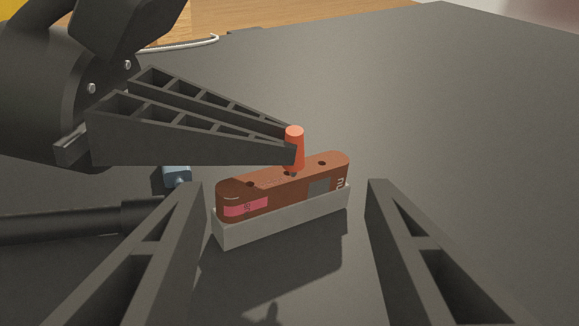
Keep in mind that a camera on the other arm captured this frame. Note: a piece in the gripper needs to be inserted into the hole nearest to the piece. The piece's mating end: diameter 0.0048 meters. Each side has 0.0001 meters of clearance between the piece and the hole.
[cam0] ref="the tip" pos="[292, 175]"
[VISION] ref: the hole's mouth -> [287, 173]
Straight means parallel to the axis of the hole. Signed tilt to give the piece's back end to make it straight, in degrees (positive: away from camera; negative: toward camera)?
+8°

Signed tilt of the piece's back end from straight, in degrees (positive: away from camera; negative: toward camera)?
-8°

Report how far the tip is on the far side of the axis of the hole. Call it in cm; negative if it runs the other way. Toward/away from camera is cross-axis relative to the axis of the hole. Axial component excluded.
-0.58

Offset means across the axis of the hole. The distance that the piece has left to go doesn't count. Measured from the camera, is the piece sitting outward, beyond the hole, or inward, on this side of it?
Inward

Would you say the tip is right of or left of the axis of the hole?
Right

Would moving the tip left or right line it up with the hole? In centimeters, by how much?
Left, 0.31 cm

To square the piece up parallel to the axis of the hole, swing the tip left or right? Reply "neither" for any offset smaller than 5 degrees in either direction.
neither

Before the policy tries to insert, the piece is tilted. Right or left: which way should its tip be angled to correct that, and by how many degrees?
Left, 3 degrees
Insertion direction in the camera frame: [-0.07, 0.83, 0.55]
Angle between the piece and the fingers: 85 degrees
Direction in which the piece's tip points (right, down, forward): [-0.02, 0.75, 0.66]
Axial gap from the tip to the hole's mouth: 0.28 cm
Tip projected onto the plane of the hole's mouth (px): [292, 179]
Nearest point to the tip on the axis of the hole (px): [288, 169]
